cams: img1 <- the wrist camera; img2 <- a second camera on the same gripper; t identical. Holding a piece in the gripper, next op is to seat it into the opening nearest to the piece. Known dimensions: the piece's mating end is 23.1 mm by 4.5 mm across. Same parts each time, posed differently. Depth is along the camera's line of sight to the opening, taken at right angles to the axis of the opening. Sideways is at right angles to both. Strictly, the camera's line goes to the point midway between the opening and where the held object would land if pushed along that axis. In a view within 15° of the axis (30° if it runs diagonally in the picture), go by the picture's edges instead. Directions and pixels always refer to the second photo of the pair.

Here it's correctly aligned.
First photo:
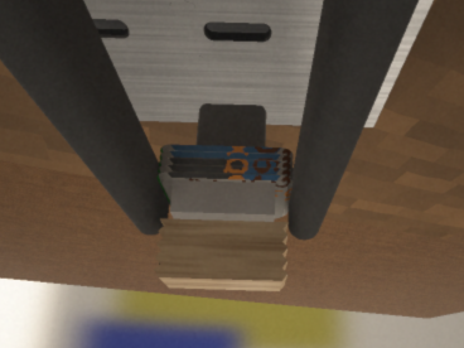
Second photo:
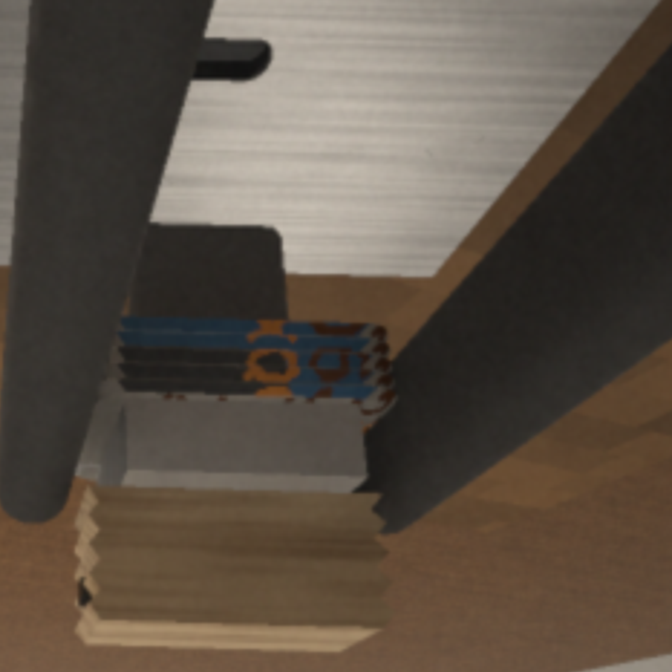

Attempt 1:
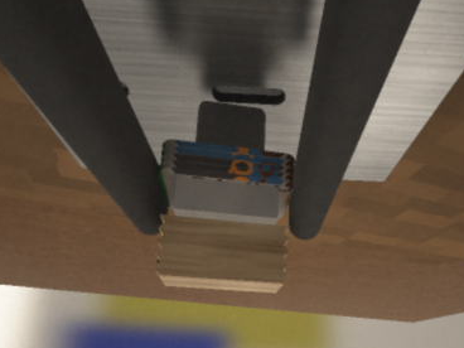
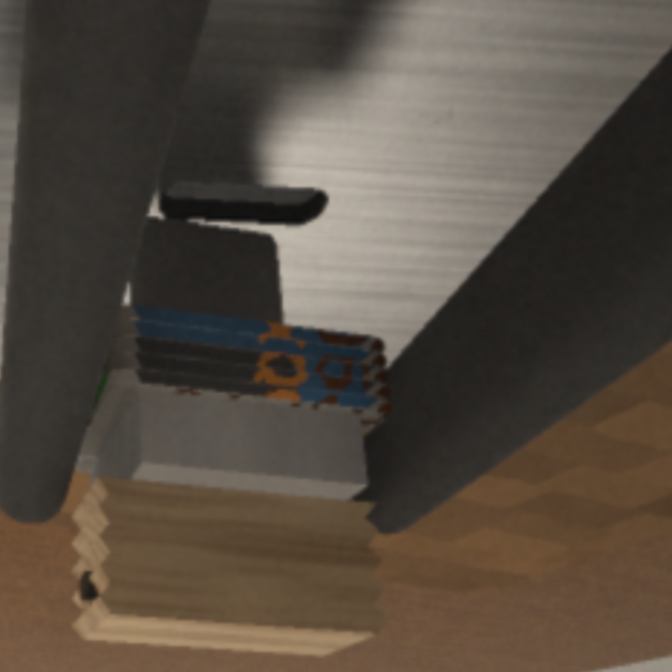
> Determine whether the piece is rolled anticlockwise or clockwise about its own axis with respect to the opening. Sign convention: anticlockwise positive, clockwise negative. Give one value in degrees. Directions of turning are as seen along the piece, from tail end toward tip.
-5
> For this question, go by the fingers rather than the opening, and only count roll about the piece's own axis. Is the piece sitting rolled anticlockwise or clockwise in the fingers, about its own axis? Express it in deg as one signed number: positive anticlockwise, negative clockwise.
-8
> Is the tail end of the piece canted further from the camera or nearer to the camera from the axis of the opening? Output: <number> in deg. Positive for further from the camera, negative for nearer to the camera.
0
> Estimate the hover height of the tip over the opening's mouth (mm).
3.9 mm

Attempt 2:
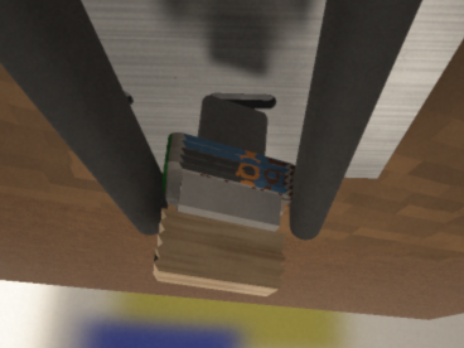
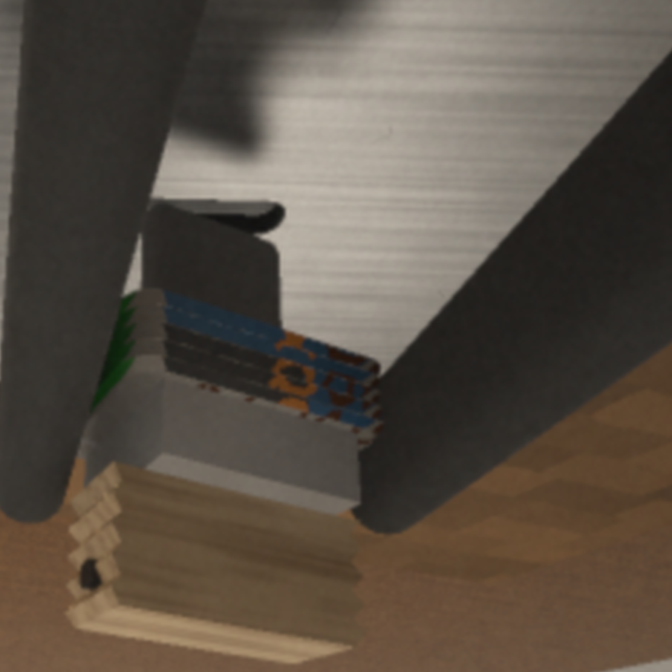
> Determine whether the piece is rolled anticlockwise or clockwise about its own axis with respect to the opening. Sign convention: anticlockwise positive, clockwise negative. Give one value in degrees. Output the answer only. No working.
-18
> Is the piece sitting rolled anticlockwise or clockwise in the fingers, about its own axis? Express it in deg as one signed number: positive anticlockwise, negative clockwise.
-18
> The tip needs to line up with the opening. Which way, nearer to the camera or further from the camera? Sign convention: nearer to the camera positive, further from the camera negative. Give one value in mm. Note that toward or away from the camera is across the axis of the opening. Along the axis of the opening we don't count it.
-6.2
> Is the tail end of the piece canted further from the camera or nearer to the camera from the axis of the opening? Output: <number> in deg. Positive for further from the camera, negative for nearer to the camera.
0
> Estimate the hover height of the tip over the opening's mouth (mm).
9.4 mm

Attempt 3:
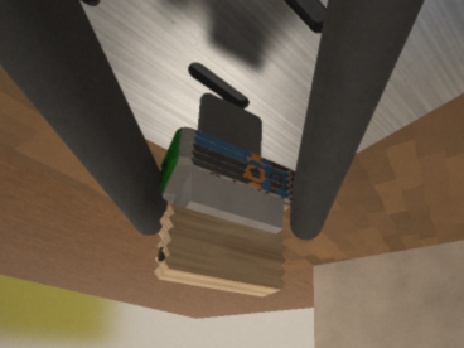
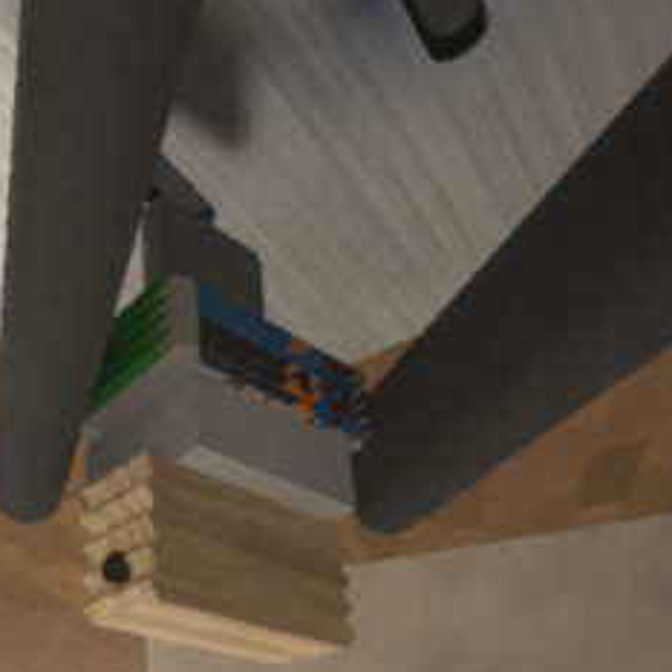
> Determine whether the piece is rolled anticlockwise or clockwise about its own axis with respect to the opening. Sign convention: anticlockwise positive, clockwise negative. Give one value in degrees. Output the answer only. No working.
11
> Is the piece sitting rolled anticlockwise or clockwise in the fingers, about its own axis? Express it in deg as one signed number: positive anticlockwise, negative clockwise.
-30
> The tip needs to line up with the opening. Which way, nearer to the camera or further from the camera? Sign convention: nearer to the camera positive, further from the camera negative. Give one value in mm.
-0.6
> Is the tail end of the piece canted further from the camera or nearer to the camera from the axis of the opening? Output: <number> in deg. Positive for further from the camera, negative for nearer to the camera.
0
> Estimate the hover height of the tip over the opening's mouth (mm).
11.6 mm

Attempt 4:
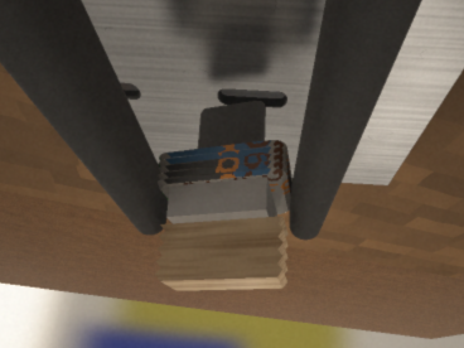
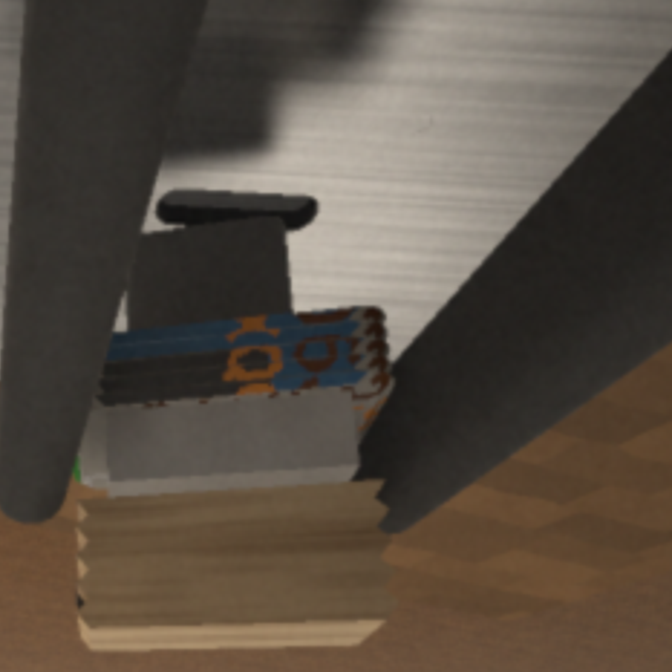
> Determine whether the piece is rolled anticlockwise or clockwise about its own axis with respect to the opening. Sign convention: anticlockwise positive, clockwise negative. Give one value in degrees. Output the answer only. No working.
12
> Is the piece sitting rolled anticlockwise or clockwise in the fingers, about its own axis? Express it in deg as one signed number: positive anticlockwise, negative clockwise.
12
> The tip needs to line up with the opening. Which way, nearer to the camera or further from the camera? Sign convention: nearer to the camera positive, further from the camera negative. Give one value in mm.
-4.4
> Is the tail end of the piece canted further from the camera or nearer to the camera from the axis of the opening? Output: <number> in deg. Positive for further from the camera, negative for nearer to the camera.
3
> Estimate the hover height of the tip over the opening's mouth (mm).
8.0 mm

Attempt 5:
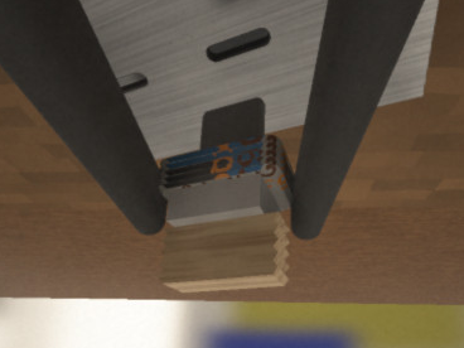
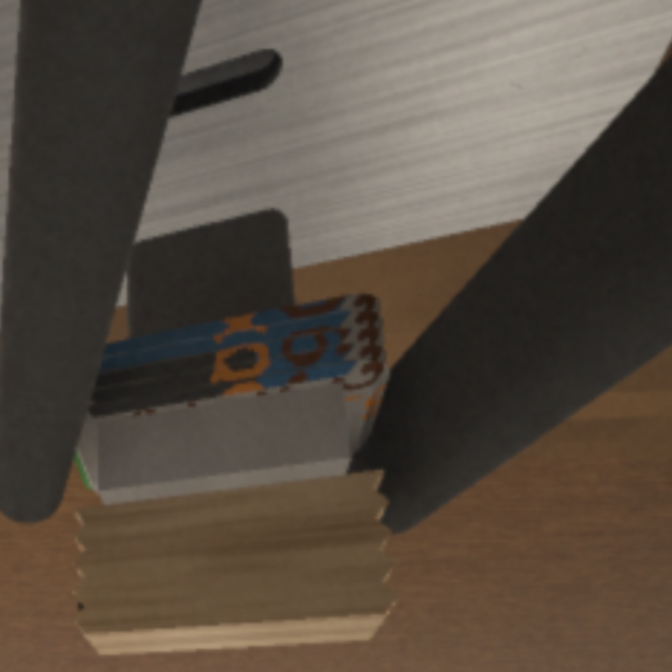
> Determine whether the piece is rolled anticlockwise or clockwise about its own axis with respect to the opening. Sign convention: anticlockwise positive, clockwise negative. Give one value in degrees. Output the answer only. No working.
0
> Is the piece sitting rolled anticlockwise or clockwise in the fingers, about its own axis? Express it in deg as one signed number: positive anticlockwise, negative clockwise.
20
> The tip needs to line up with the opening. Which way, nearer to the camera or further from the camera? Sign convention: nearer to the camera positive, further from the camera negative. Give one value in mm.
0.1
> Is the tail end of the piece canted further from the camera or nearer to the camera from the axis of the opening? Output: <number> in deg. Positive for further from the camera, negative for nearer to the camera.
0
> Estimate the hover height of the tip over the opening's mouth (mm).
28.0 mm
